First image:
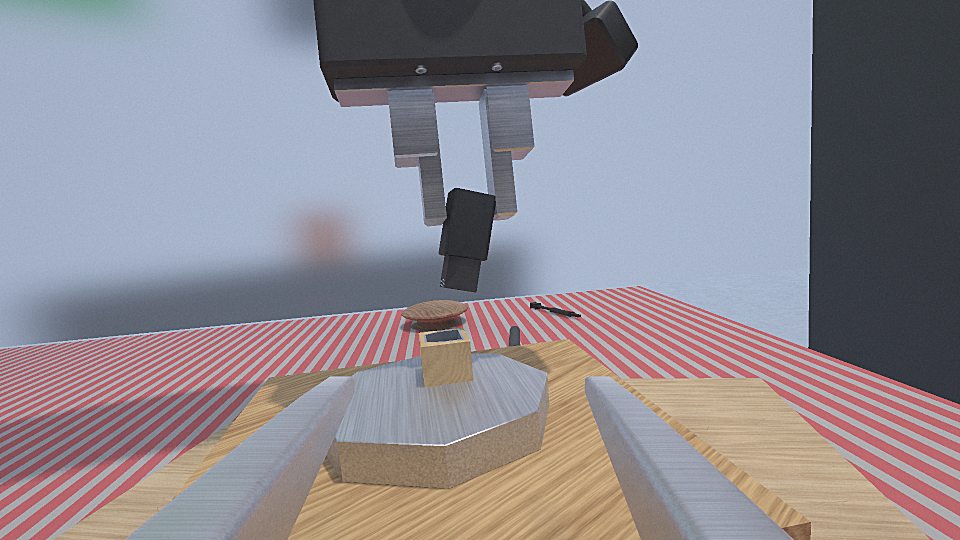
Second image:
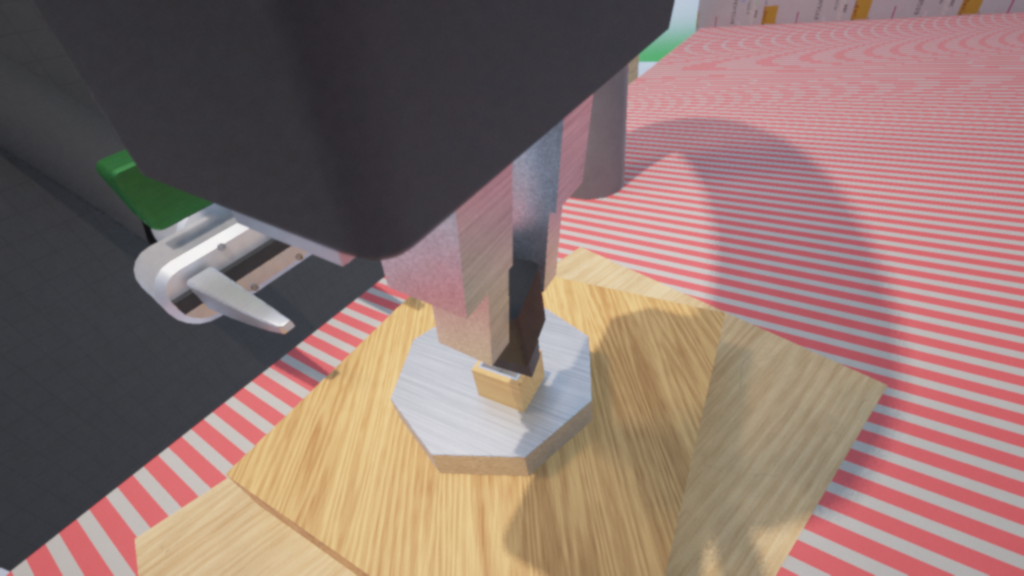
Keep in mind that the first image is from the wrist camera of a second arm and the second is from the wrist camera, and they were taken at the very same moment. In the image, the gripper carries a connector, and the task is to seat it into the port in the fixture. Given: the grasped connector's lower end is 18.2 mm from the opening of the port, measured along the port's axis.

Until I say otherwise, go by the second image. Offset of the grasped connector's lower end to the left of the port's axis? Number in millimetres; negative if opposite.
-5
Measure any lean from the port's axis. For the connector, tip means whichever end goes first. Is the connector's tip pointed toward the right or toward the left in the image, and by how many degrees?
Toward the right, 3°
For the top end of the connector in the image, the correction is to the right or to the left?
right
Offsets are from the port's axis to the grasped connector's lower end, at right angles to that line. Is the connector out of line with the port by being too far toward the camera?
Yes
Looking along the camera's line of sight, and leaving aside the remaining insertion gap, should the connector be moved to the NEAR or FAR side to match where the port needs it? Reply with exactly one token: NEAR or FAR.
FAR
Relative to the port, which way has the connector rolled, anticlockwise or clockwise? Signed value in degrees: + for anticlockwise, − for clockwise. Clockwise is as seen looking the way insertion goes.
5
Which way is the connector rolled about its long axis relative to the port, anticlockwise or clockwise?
Anticlockwise
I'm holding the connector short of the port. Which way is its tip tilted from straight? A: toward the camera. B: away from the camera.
B
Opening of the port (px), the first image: (443, 336)
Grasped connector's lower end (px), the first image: (457, 289)
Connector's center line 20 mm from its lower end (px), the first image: (463, 247)
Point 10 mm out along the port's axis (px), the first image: (441, 314)
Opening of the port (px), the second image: (506, 359)
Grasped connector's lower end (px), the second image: (517, 353)
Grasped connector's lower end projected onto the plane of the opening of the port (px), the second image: (523, 384)
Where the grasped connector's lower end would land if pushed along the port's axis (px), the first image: (460, 326)
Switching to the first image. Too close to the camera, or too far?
Too far.
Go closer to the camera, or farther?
Closer.
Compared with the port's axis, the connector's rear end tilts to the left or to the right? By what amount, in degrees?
Right, 14°
